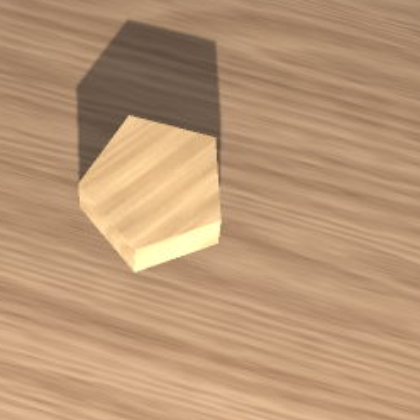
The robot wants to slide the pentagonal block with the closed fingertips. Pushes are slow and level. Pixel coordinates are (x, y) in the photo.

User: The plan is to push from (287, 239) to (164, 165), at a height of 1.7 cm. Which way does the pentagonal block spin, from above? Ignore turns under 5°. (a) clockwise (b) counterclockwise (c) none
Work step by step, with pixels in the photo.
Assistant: In the photo, it goes mostly left.
The center of mass is at (155, 192). Projected to the push's height, it's at (155, 185).
The push's line passes above the center of mass.
Pushing left, above the center of mass, turns it counterclockwise.
Answer: b
